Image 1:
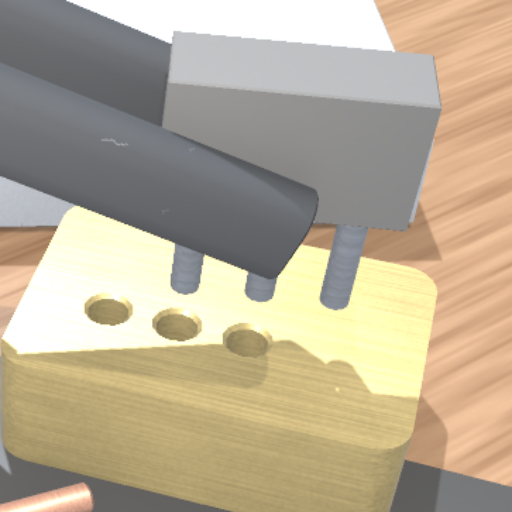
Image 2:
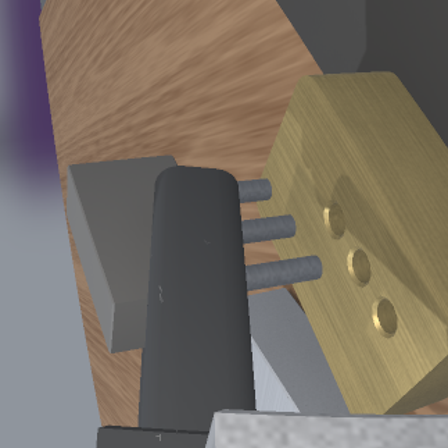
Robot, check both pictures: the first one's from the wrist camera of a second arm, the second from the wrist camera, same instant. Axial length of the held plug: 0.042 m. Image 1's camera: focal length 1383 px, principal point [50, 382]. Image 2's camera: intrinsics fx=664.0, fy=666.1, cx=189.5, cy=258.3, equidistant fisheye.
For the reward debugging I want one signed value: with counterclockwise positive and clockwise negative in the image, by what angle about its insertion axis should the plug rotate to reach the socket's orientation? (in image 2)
-11°
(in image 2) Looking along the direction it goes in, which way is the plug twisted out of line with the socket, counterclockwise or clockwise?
It's twisted 11° counterclockwise out of line.
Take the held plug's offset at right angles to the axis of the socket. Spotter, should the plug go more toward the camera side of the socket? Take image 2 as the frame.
Yes
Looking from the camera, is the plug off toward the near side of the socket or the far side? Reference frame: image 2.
Far side
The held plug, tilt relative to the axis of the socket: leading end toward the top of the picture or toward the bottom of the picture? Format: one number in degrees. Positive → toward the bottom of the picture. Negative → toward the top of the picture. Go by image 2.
2
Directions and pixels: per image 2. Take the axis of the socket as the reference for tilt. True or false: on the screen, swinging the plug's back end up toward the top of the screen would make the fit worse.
True
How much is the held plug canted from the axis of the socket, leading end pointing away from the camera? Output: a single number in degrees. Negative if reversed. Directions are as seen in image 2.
1
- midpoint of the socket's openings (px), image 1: [177, 324]
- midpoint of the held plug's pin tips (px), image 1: [259, 292]
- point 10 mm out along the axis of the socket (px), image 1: [182, 278]
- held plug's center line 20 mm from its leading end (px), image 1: [278, 193]
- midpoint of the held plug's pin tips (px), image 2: [290, 226]
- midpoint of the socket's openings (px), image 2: [358, 266]
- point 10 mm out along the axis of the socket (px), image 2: [316, 276]
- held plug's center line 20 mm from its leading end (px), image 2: [199, 238]
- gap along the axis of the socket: 10 mm
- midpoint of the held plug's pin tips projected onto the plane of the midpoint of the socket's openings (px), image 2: [332, 218]
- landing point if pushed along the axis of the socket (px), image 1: [251, 339]
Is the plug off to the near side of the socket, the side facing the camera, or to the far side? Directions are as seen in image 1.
near
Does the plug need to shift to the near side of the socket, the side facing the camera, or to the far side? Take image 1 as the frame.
far
